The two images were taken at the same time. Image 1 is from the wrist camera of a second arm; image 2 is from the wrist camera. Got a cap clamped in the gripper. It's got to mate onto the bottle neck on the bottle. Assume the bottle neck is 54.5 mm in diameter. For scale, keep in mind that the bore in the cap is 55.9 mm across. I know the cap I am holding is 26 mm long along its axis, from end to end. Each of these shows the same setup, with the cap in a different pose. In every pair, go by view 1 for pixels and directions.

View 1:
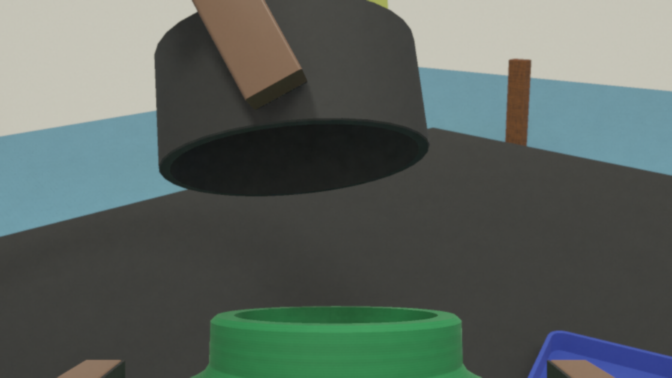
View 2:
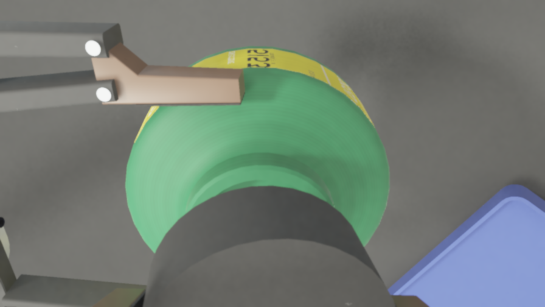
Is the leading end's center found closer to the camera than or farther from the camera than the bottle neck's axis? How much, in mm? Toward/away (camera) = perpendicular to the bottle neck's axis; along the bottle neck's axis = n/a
0.3 mm closer
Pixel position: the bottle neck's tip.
x=336, y=313
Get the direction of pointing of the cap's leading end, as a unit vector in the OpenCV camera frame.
[0.10, 0.97, -0.22]

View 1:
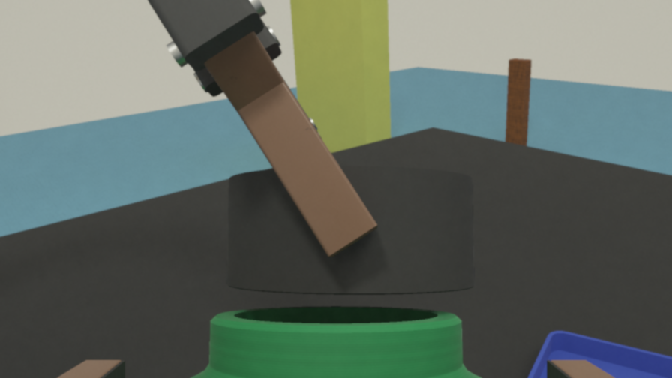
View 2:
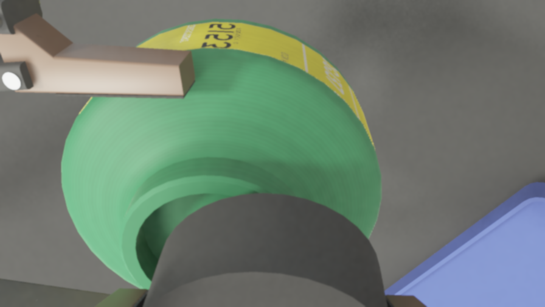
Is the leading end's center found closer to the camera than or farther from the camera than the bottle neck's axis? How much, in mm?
15.6 mm farther
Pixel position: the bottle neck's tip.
x=336, y=313
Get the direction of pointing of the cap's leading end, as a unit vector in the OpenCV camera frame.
[0.00, 1.00, -0.09]
